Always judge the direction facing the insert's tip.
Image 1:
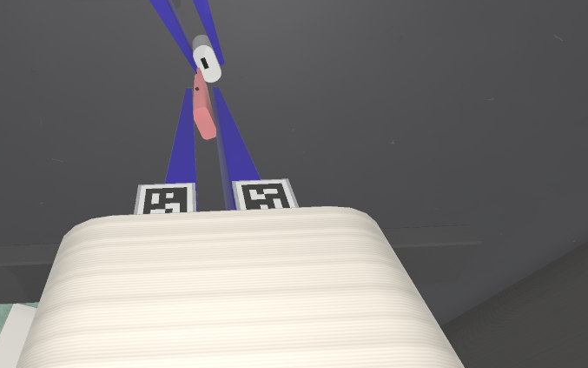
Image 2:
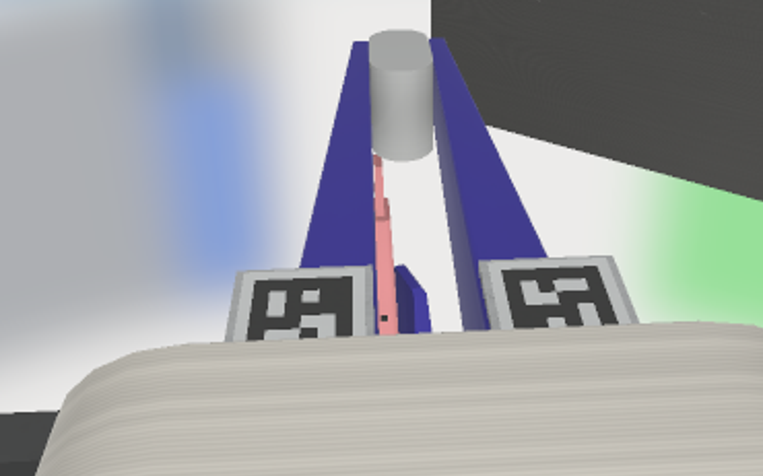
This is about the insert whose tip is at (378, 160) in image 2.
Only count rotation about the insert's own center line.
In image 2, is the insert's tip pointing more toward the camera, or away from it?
toward

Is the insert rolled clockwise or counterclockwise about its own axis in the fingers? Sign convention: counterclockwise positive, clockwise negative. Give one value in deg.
-20
